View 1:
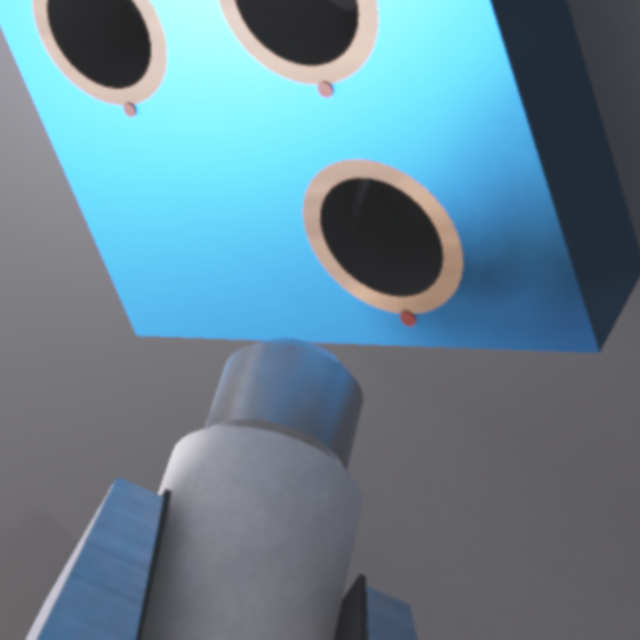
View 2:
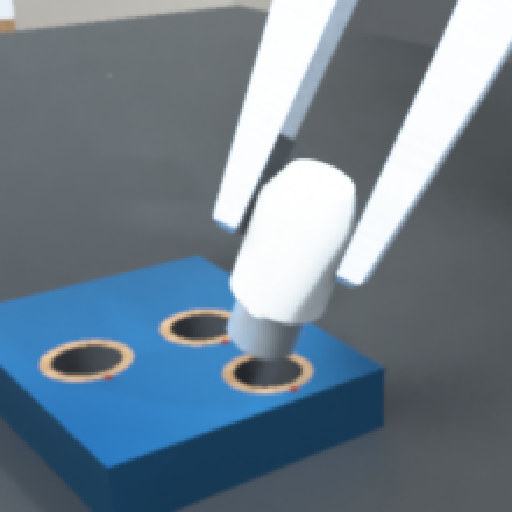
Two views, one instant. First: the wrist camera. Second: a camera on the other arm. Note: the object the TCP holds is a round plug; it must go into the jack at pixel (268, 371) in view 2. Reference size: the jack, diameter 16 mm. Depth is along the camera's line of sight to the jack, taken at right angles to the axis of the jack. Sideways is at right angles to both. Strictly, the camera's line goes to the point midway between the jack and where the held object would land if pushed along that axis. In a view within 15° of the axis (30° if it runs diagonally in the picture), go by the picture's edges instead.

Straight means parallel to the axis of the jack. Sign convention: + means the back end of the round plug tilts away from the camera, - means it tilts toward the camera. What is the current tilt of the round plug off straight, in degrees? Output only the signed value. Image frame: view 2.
-10
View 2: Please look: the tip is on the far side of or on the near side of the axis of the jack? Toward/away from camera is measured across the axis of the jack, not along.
near side
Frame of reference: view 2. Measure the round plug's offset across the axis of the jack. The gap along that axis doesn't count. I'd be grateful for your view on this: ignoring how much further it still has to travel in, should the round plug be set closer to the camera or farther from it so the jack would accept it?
farther
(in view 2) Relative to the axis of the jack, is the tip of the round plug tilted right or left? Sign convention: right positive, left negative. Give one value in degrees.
-18
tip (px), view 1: (298, 368)
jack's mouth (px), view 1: (380, 237)
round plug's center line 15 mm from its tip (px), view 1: (263, 491)
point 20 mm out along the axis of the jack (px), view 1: (289, 343)
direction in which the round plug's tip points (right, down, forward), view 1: [0.20, -0.65, 0.74]
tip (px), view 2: (260, 344)
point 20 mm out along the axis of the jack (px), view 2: (264, 293)
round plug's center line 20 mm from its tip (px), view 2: (287, 270)
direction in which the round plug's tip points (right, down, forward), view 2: [-0.40, 0.77, 0.49]
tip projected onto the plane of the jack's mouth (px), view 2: (262, 395)
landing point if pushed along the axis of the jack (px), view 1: (353, 301)
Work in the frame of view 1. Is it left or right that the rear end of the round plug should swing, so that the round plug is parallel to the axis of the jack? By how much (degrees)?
21 degrees left
